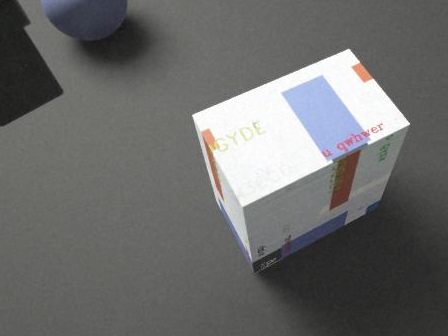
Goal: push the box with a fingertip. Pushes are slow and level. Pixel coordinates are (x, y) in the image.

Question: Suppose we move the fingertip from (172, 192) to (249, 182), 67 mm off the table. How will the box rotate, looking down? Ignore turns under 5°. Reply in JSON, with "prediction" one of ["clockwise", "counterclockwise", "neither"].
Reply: {"prediction": "counterclockwise"}
